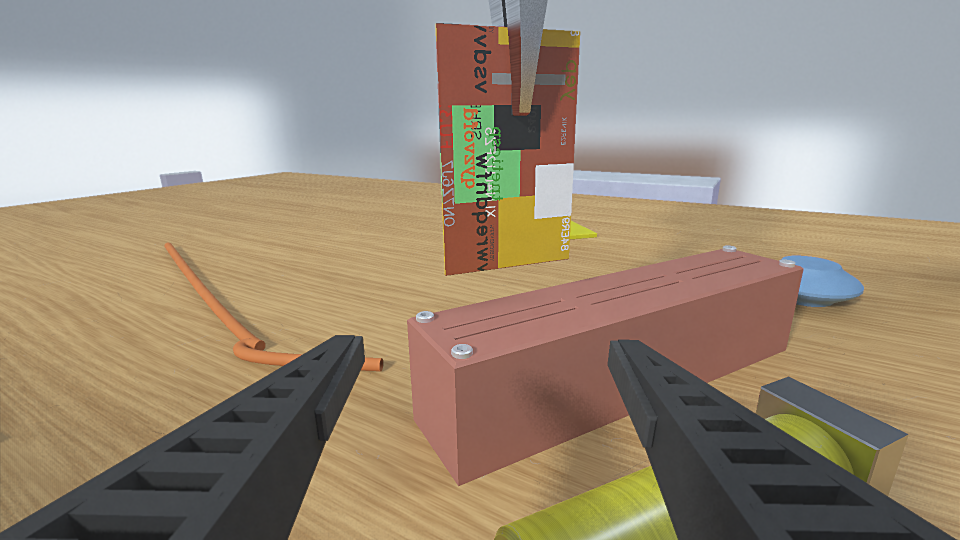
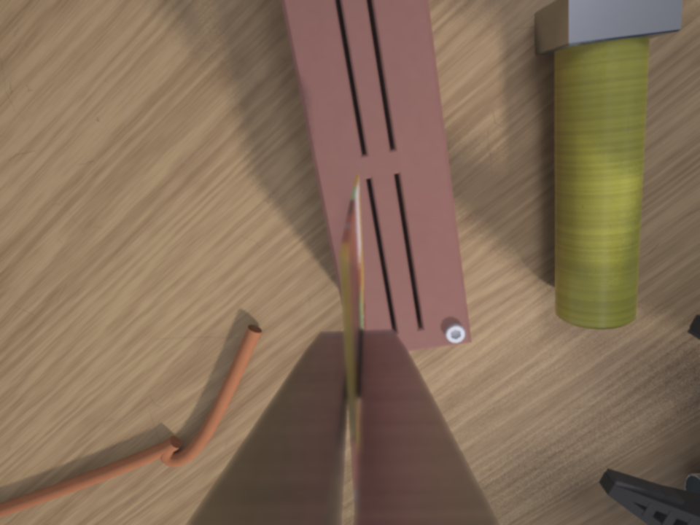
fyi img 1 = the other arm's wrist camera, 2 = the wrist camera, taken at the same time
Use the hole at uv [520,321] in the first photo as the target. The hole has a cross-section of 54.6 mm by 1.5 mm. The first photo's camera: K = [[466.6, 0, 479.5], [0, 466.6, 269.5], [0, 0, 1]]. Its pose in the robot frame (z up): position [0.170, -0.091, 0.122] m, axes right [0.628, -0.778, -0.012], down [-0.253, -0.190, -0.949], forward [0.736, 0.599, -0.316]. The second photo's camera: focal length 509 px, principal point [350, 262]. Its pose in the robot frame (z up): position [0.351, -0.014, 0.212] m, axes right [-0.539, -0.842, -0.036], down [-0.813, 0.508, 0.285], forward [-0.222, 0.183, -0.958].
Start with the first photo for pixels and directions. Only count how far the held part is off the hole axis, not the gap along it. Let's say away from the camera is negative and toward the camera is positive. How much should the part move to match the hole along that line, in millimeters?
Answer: +15.1 mm

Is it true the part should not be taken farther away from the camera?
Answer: Yes

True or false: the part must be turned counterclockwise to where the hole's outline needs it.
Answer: True

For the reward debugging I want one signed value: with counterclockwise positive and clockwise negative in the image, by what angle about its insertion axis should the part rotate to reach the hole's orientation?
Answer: 7°
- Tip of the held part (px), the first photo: [509, 267]
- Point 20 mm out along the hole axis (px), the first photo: [520, 271]
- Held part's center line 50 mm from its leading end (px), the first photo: [510, 136]
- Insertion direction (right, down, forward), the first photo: [0.01, 0.95, 0.32]
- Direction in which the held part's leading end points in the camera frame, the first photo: [0.01, 0.95, 0.32]
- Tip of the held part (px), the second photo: [361, 263]
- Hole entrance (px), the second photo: [408, 254]
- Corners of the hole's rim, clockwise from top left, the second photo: [394, 176], [399, 175], [422, 326], [418, 327]
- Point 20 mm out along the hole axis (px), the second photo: [414, 273]
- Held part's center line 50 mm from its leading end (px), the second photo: [358, 332]
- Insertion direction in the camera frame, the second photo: [0.04, -0.29, 0.96]
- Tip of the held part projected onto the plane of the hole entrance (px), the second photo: [362, 248]
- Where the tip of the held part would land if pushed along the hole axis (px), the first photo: [509, 305]

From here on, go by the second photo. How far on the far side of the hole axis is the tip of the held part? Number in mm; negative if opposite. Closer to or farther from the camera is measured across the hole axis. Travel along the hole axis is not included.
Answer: -4.0
